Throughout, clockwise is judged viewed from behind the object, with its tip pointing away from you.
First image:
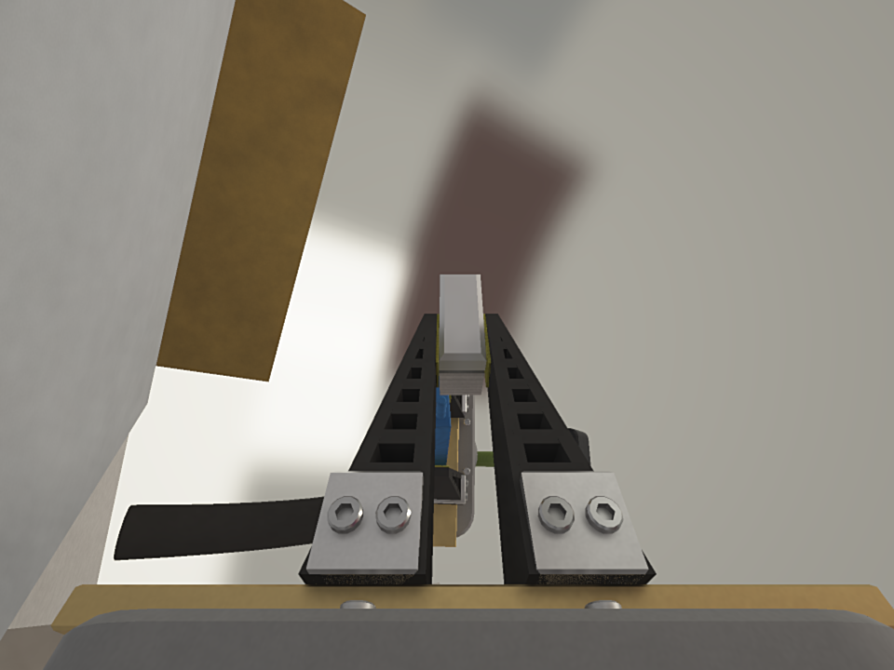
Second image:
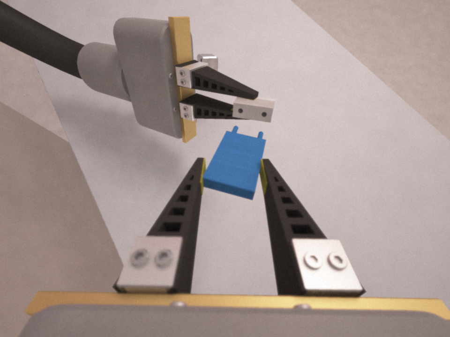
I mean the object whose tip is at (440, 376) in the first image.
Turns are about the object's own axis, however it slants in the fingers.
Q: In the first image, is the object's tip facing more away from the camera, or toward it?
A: toward
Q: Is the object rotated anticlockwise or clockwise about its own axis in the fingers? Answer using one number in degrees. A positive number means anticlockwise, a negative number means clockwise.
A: -5
